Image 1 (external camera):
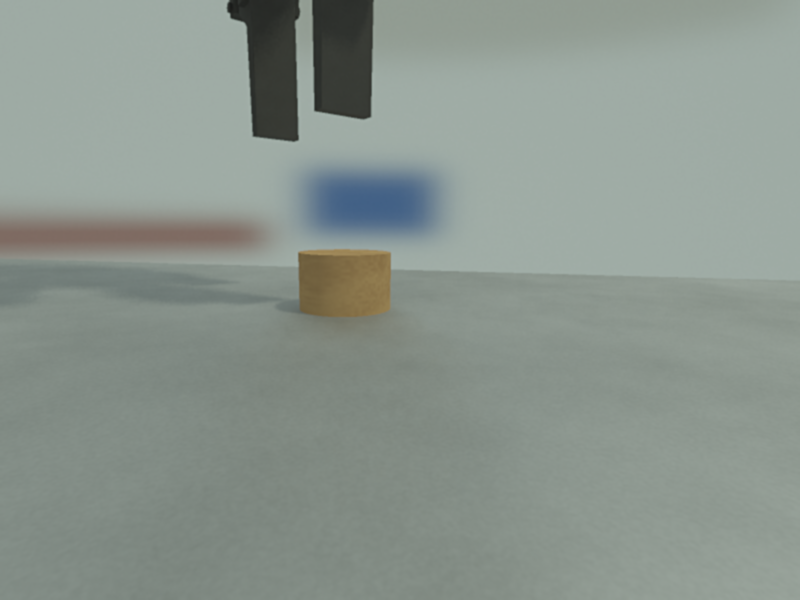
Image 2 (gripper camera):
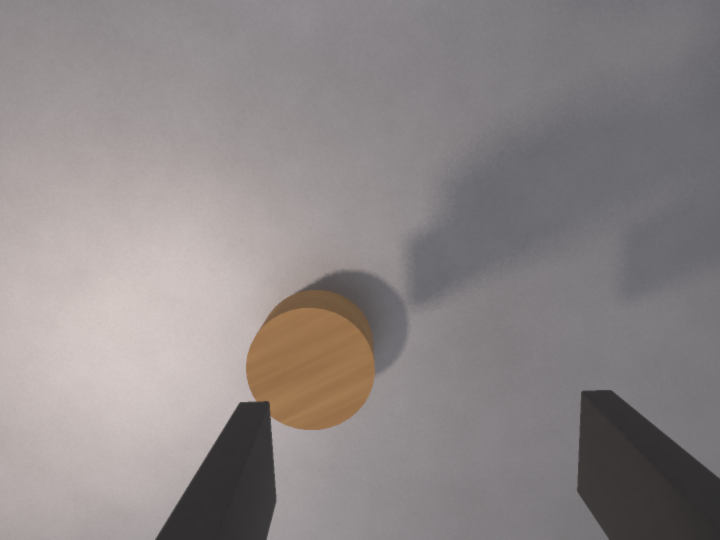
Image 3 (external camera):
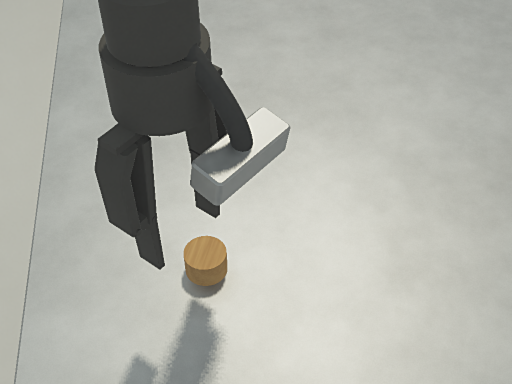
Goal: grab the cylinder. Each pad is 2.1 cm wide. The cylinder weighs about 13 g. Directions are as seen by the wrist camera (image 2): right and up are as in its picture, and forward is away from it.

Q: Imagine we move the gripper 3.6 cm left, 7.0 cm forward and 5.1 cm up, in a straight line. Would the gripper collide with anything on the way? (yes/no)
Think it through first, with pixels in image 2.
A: Path of the gripper's tip: (425, 447) to (283, 213)
Height above the table: 7.2 cm to -0.6 cm
After 8.8 cm, a finger hits the table at (192, 193).
Answer: yes
